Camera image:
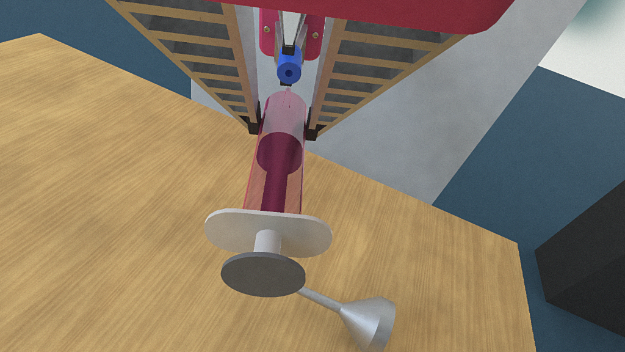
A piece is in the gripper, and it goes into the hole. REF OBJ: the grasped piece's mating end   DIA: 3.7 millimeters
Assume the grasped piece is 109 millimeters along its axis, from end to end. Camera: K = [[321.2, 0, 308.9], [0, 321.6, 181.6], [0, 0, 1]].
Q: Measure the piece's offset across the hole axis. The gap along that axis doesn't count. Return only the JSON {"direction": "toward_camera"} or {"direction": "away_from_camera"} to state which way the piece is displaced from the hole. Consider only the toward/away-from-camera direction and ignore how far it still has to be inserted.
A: {"direction": "away_from_camera"}
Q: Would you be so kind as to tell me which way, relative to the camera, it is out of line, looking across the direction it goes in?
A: Away from the camera
